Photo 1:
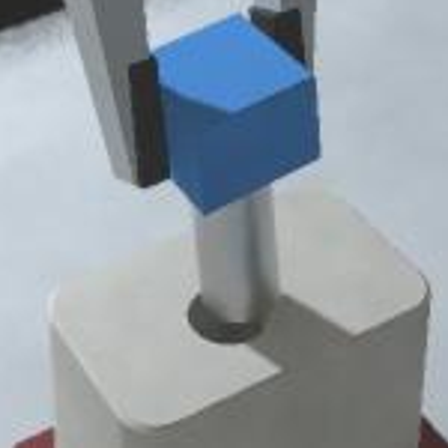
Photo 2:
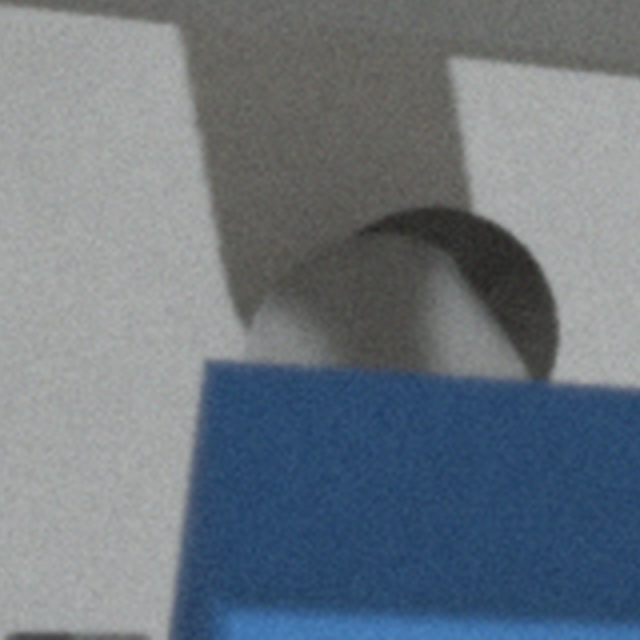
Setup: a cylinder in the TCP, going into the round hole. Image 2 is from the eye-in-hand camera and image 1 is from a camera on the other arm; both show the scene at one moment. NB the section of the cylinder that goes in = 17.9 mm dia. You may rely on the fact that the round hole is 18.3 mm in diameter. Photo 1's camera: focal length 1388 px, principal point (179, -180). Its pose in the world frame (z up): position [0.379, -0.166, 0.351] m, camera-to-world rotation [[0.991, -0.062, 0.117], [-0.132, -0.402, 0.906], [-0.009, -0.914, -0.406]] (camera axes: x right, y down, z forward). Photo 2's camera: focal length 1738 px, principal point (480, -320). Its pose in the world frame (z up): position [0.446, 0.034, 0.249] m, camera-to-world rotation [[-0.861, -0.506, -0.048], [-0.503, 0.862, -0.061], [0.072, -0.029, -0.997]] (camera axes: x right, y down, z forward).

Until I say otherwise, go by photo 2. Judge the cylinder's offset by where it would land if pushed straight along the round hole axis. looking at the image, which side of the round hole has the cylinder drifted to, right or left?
left
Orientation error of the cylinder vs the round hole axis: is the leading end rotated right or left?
Left
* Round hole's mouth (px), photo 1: (227, 314)
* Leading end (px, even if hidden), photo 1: (241, 297)
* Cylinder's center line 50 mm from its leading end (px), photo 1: (223, 123)
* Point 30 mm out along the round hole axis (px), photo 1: (228, 206)
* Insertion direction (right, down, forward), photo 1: [0.01, 0.91, 0.41]
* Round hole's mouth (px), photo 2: (432, 335)
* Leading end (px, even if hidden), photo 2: (370, 354)
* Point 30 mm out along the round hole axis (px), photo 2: (456, 529)
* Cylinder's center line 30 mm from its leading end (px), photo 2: (434, 558)
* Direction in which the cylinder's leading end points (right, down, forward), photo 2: [-0.18, 0.02, 0.98]
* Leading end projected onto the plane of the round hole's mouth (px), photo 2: (369, 345)
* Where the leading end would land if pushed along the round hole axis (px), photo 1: (241, 304)
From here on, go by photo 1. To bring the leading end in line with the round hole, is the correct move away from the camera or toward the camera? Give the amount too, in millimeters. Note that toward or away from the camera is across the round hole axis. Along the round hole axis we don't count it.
Toward, 3.3 mm
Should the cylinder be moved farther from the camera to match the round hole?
No
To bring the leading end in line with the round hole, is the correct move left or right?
Left
